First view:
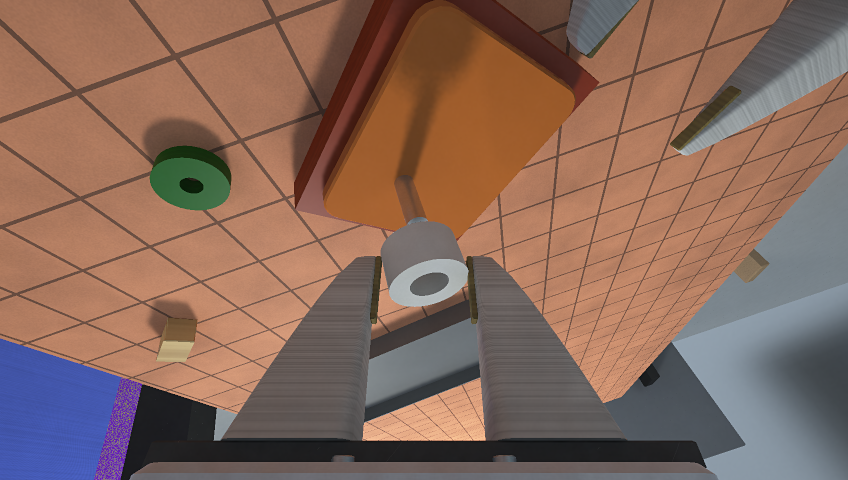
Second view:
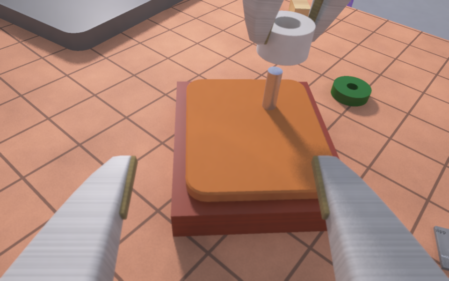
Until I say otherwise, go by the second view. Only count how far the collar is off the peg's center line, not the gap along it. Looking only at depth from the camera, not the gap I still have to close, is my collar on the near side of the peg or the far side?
It's on the far side.
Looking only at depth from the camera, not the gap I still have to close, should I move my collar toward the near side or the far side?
Toward the near side.
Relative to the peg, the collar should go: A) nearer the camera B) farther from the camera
A
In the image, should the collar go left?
Yes
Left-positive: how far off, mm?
-1.8 mm
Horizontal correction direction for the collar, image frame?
left
